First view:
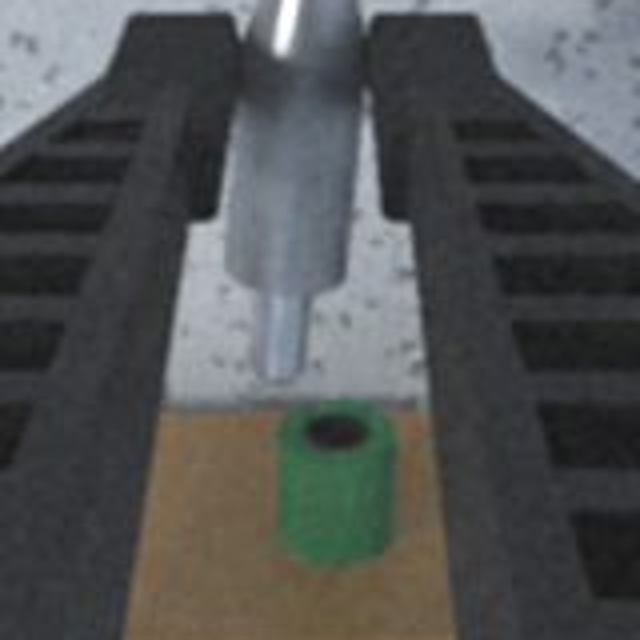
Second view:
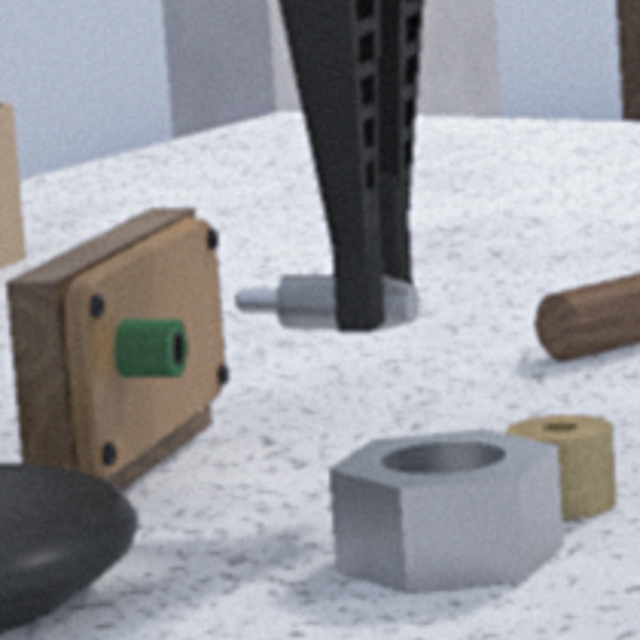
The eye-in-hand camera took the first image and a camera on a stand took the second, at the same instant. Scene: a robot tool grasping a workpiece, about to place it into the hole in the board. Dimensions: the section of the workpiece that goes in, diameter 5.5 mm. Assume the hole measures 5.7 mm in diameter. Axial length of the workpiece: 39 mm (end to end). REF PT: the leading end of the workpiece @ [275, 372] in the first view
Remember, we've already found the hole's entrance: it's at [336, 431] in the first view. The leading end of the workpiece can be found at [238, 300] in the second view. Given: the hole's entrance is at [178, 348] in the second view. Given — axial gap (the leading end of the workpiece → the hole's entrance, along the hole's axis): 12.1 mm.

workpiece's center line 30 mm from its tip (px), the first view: [303, 73]
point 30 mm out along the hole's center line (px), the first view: [337, 161]
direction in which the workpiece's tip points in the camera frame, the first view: [-0.09, 0.94, 0.32]
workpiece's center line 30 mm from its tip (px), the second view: [370, 303]
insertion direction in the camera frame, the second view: [-0.95, 0.02, 0.31]
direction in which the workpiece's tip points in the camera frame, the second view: [-0.92, 0.00, 0.39]
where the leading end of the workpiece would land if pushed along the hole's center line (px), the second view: [184, 301]
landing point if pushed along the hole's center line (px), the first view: [277, 482]
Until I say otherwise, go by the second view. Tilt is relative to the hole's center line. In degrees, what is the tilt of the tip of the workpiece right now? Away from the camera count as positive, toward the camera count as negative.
+5°
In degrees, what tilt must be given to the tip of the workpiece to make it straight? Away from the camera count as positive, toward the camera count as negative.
-5°
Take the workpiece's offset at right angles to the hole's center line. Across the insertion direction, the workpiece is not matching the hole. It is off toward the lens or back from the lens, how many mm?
Back from the lens, 3.9 mm.
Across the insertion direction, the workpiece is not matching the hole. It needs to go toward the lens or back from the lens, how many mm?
Toward the lens, 3.9 mm.
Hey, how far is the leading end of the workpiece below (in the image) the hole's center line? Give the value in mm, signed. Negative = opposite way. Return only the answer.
-10.0
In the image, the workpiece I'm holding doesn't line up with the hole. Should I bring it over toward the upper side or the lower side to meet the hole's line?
lower
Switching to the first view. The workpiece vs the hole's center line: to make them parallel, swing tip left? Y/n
no
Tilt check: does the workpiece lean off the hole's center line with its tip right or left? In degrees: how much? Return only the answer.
left, 5°
